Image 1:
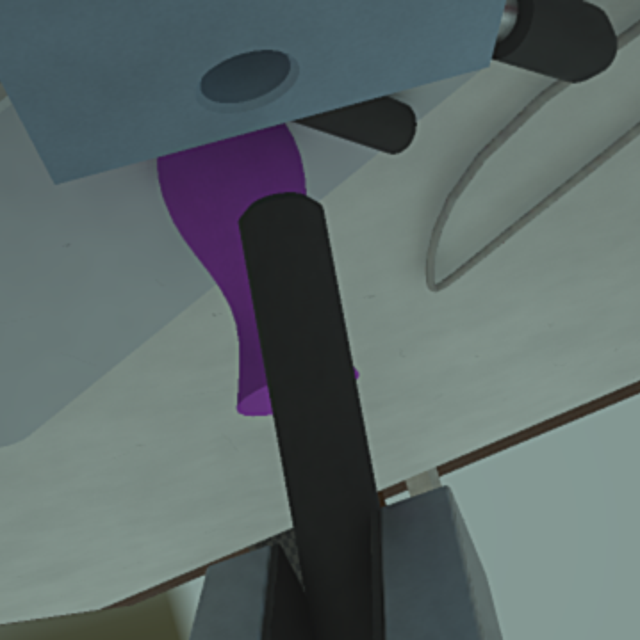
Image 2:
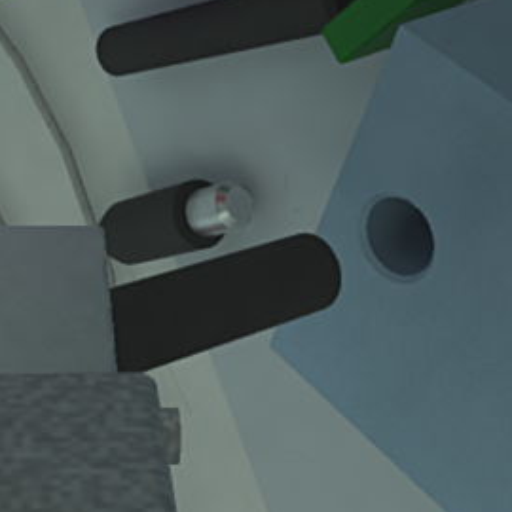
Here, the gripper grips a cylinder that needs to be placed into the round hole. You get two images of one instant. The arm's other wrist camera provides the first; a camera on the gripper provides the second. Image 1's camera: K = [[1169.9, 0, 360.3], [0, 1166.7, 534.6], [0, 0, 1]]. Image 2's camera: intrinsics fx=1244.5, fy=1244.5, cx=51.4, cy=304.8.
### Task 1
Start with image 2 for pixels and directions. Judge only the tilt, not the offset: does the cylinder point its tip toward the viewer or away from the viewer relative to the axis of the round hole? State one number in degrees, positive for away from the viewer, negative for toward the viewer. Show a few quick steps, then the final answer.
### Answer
Tip at (316, 269)
30 mm back along its center line: (172, 315)
If it were straight, that would be at (169, 337)
The difference has a component of 10.5 px toward the viewer
At about 4.29 px/mm, that's 10.5 / 4.29 = 2.4 mm
Its back end leans asin(2.4 / 30) = 5° that way, so its tip points away from the viewer
Answer: 5

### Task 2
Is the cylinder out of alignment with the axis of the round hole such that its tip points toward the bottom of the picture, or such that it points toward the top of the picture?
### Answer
Down

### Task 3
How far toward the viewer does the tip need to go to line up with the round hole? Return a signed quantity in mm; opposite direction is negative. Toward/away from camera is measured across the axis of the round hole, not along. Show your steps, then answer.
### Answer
Image 2: tip at (316, 269), round hole at (395, 238)
Image 1: tip at (279, 206), round hole at (247, 83)
Let g be the gap along the axis, d the offset away from image 2's camera, and s the offset downward in image 2
s ≈ -0.7 mm
In image 2 it looks 12.3 mm out along the axis: 0.68 g + 0.73 d = 12.3
In image 1 it looks -0.9 mm across the axis (right is positive): 0.79 d + 0.61 s = -0.9
Solving: g = 18.7 mm, d = -0.6 mm
Answer: -0.6
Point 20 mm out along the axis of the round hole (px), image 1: (288, 212)
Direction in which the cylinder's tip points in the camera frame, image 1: [-0.18, -0.98, 0.11]
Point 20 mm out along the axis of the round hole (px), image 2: (309, 277)
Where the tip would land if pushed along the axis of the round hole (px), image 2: (396, 233)
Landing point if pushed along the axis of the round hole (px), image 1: (241, 85)

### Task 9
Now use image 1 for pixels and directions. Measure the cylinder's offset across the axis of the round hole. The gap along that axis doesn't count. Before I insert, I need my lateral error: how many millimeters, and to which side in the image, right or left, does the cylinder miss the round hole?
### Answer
0.9 mm, left

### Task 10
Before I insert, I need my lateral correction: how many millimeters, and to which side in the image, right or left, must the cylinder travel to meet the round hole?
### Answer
0.9 mm, right
